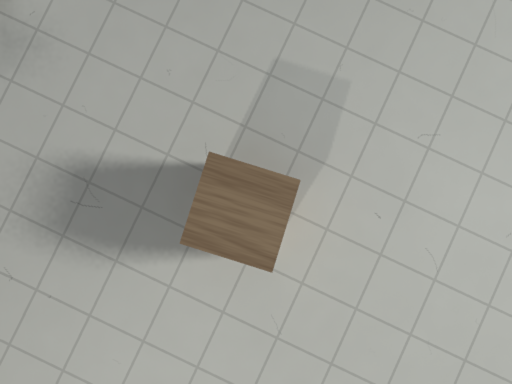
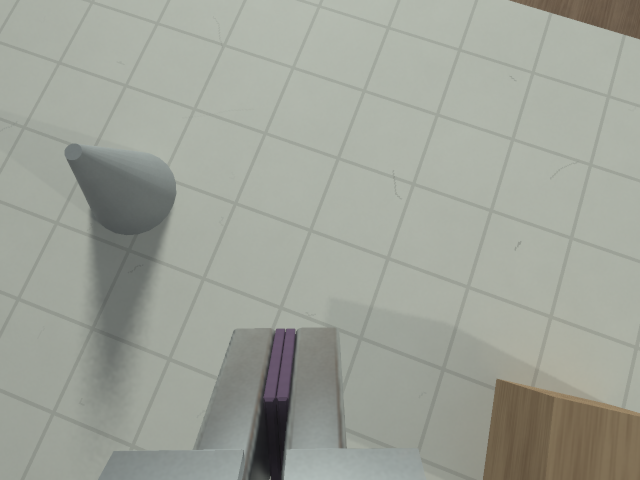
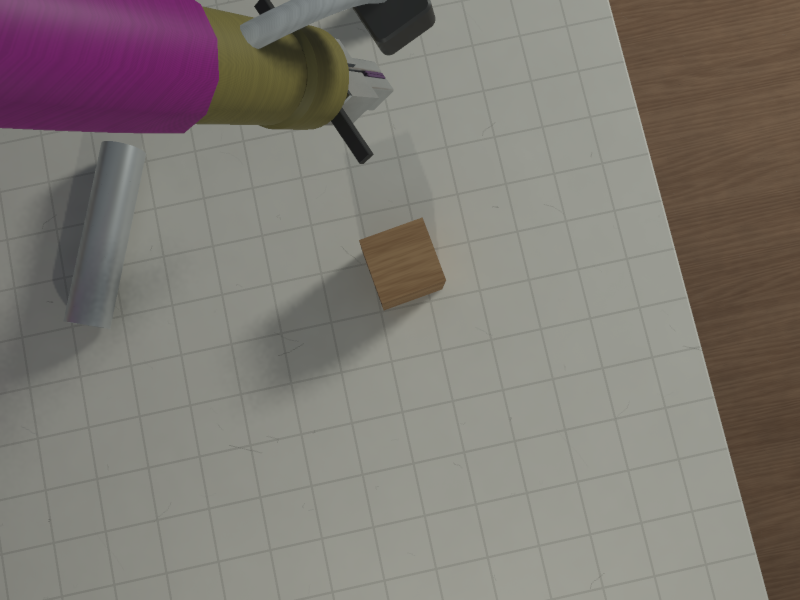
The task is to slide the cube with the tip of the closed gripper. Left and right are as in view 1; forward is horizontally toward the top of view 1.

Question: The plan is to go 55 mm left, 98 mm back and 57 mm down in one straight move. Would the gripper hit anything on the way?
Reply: Yes
